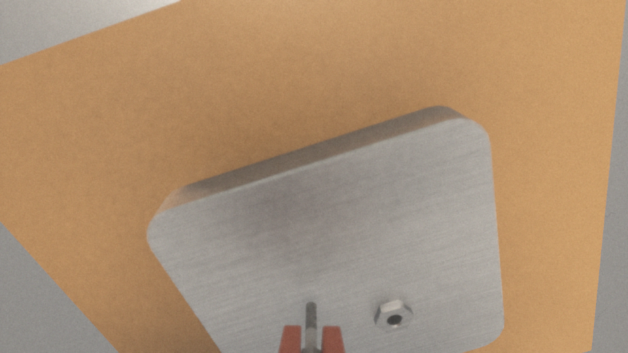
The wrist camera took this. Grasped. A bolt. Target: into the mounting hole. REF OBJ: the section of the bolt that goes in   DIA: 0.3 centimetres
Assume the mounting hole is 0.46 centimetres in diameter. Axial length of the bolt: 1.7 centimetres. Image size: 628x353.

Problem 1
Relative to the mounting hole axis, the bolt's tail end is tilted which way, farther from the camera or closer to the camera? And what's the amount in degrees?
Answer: 1 deg closer
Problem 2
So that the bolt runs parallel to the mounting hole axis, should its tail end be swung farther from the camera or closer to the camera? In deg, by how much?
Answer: 1 deg farther
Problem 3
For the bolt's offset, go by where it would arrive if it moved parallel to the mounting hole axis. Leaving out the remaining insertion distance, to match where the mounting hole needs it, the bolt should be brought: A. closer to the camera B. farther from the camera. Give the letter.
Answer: B
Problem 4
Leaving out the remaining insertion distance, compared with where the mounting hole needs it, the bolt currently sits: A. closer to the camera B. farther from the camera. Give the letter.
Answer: A
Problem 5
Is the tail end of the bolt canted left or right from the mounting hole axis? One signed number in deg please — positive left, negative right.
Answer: 4
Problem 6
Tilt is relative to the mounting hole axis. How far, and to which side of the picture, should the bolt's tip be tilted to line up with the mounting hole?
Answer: 4° to the left
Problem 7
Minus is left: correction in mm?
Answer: 22.6 mm
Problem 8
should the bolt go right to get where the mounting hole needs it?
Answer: yes
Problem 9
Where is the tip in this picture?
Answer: (311, 305)
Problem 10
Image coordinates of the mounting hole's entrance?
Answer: (394, 321)
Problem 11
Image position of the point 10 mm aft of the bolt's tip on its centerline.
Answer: (311, 336)
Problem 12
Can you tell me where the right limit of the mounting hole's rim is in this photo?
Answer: (402, 319)
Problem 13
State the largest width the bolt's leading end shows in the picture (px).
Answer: 11
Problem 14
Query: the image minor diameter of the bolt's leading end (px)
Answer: 8
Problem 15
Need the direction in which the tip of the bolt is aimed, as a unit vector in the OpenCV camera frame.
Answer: [-0.01, -0.43, 0.90]
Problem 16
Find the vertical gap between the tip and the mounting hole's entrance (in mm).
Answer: 3.0
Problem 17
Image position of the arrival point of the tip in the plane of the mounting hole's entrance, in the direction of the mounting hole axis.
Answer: (310, 296)
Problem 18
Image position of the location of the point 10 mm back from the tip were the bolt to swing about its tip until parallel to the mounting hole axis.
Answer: (313, 336)
